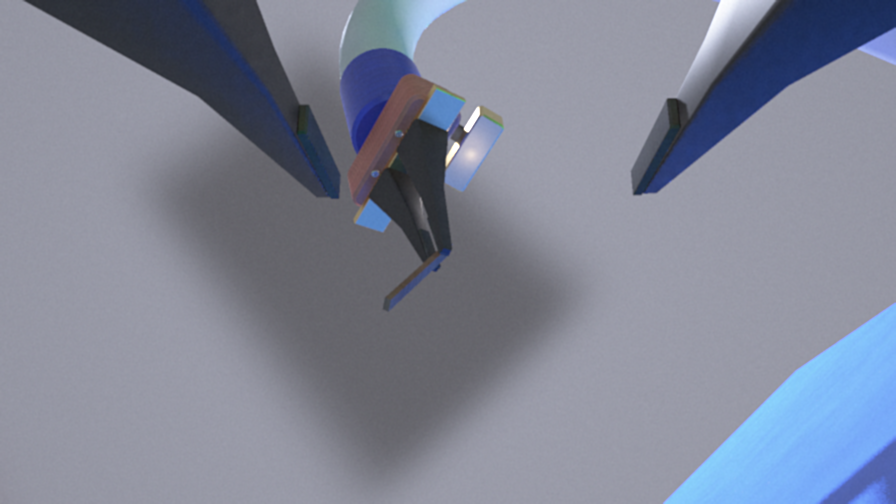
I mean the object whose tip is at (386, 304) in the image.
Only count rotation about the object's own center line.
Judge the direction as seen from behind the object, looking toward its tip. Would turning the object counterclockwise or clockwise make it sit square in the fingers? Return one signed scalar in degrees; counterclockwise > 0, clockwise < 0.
+18.3
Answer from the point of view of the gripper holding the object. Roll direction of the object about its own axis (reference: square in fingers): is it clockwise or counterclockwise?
Clockwise
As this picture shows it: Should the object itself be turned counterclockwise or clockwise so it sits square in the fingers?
Clockwise
